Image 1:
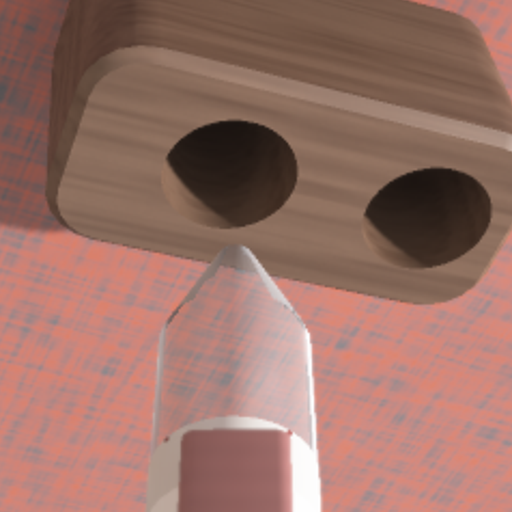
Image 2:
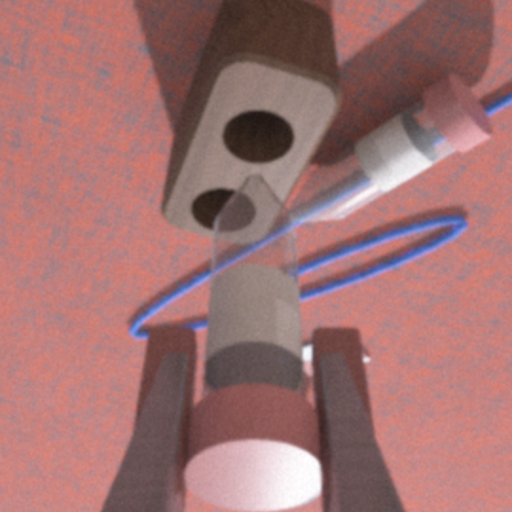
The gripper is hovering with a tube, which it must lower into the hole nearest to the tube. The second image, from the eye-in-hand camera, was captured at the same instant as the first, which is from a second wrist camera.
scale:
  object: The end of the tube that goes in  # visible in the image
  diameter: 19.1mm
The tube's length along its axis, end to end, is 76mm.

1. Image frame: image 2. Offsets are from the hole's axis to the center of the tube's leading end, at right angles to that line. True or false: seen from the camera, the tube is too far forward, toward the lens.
True
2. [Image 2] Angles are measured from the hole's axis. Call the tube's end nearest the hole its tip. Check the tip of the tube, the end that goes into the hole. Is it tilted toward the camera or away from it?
Away from it
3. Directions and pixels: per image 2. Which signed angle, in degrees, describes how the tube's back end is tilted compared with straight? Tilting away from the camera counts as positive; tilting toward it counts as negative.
-5°
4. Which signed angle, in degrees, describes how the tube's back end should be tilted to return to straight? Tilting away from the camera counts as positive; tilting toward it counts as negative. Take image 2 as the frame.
+5°
